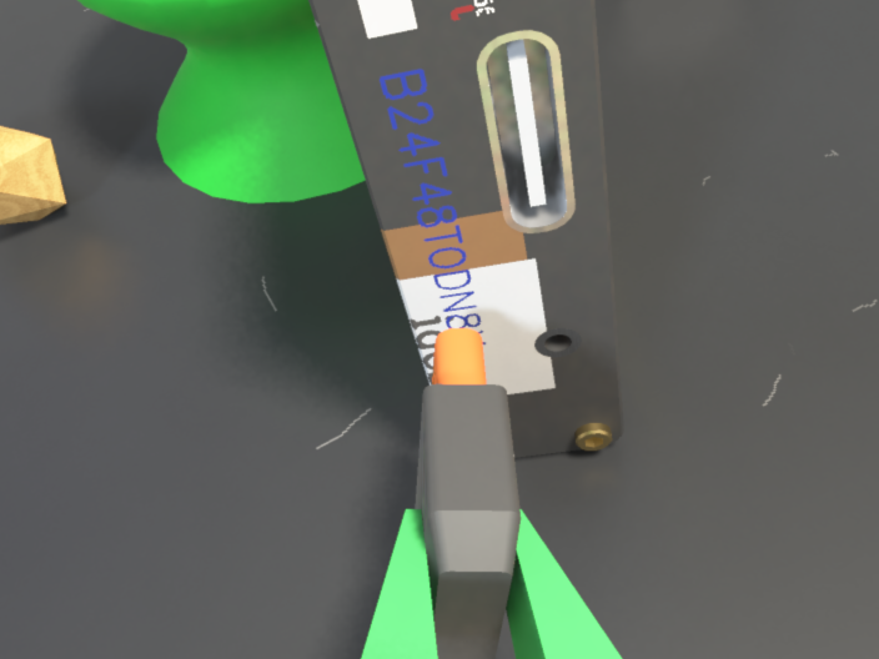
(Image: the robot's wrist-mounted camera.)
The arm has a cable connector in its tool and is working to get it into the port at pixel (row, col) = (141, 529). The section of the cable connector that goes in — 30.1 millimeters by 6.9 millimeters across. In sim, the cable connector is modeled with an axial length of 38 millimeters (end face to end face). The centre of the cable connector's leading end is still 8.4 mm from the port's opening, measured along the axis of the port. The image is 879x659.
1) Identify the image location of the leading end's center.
(453, 395)
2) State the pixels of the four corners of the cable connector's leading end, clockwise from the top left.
(435, 326), (484, 327), (468, 454), (426, 454)
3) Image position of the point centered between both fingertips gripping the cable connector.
(460, 542)
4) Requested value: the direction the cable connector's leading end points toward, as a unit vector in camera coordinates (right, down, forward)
[0.01, -0.71, 0.70]
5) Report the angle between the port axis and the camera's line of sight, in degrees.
41°
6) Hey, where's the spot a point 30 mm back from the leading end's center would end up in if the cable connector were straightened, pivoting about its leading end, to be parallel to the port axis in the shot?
(466, 575)
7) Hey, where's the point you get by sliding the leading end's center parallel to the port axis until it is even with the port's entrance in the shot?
(450, 352)
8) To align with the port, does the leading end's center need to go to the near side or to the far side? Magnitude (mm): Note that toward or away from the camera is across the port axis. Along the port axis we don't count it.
near side, 41.2 mm
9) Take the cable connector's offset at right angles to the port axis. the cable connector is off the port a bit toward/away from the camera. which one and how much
away, 41.2 mm
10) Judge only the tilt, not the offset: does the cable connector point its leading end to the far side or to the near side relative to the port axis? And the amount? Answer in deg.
far side, 5°
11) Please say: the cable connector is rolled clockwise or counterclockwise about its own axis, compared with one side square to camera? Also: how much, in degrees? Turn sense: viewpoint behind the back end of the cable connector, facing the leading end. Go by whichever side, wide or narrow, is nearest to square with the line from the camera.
clockwise, 6°
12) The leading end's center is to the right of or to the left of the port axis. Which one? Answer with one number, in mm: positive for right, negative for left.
-14.2
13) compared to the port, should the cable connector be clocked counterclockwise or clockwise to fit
counterclockwise
